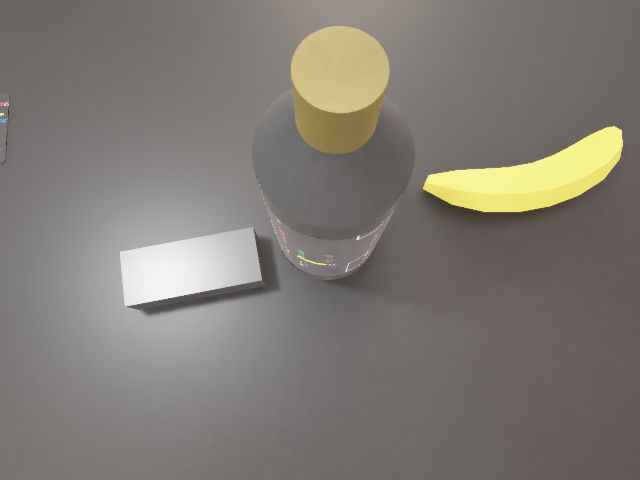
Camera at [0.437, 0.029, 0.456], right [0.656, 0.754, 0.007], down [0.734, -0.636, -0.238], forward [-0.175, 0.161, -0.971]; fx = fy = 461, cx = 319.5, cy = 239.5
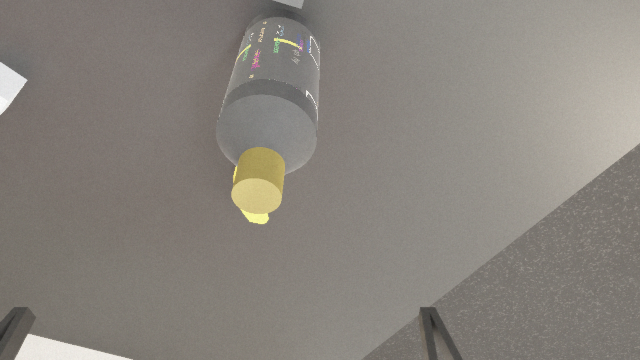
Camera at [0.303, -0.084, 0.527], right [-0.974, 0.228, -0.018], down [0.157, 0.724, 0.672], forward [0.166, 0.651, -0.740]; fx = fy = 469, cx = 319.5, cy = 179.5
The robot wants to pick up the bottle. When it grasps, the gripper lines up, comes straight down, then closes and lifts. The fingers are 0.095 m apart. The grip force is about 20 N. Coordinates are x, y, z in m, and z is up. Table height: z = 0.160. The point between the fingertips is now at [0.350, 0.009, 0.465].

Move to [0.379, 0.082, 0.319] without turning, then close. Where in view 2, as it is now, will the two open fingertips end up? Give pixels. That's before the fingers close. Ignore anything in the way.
[183, 166] and [345, 165]

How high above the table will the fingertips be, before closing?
0.159 m

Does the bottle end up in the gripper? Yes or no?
Yes
